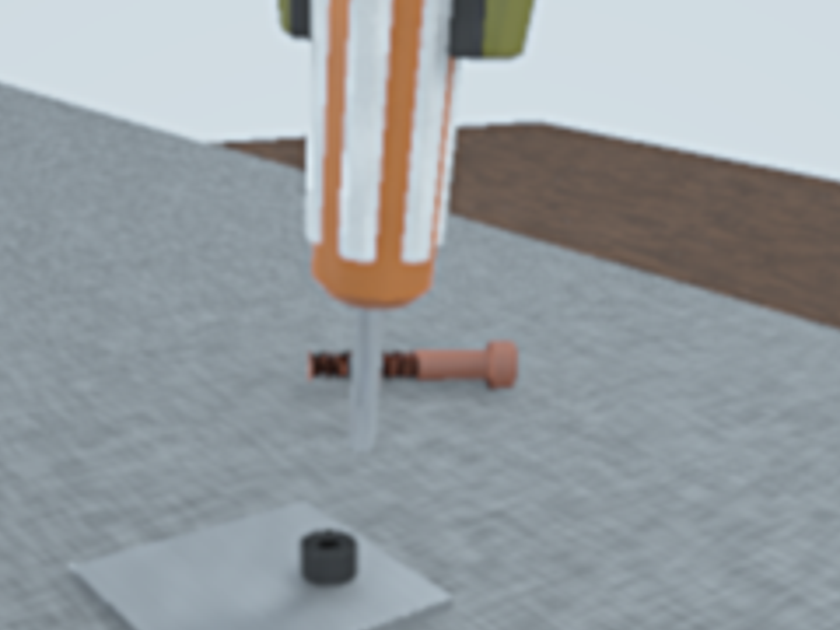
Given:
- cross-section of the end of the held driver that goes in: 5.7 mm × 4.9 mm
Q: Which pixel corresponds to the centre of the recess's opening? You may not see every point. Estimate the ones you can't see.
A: (328, 541)
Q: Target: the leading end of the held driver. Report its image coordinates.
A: (360, 446)
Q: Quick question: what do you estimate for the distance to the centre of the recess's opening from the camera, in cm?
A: 24.3 cm
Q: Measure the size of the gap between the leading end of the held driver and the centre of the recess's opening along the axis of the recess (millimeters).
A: 23.1 mm
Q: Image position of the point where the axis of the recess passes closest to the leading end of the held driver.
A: (326, 443)
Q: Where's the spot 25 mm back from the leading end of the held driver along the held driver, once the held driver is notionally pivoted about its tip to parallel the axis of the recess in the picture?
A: (361, 325)
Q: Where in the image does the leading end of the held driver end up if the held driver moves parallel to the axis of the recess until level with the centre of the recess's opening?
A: (360, 545)
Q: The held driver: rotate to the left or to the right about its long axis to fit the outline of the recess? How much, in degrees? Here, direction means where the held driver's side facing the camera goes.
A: Unclear from this view: somewhere between 18° left and 42° right. I'd look again from closer, or from another side.
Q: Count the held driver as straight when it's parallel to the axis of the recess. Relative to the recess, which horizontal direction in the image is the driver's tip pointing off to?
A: Left
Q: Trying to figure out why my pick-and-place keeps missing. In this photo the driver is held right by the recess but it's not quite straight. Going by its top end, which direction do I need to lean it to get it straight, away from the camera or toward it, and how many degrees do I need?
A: Away from the camera, 6°
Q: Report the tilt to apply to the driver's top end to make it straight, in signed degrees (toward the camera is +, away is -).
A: -6°
